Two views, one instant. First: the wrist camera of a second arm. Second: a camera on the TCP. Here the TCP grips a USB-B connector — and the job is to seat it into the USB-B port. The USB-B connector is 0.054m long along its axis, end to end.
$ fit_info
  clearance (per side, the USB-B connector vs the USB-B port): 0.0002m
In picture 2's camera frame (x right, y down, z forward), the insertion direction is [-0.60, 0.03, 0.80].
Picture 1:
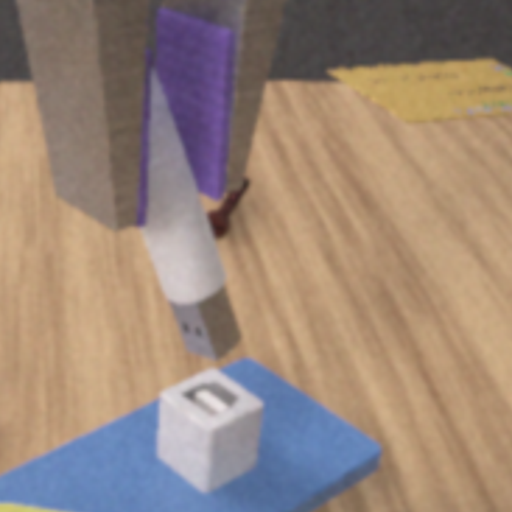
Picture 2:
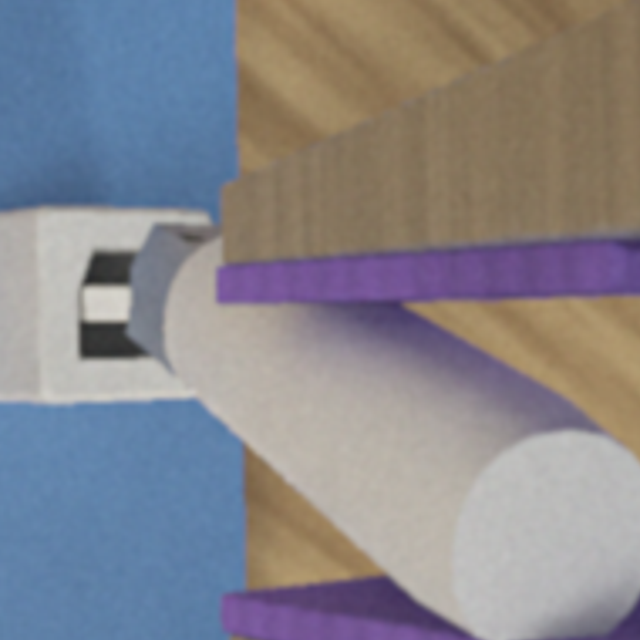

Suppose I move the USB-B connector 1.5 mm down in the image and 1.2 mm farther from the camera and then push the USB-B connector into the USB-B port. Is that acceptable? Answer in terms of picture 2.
Not yet. Swing the USB-B connector's rear end 12° up in the image and 17° farther from the camera, pivoting on its tip. Then make that move, and push it straight in.
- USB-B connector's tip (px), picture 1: (217, 346)
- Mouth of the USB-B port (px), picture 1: (212, 397)
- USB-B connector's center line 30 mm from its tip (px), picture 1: (162, 192)
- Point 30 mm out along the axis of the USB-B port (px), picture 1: (224, 248)
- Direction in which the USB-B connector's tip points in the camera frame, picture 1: [0.33, 0.76, 0.55]
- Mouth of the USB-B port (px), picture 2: (131, 303)
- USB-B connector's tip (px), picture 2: (189, 278)
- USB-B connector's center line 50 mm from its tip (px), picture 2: (514, 514)
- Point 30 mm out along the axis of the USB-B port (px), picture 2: (400, 292)
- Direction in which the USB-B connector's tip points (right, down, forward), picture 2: [-0.34, -0.20, 0.92]
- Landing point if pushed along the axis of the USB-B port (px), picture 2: (114, 282)
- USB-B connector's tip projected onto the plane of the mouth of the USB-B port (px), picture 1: (213, 390)
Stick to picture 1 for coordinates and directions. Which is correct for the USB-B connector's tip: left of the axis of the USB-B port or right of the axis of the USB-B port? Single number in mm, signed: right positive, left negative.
+0.1
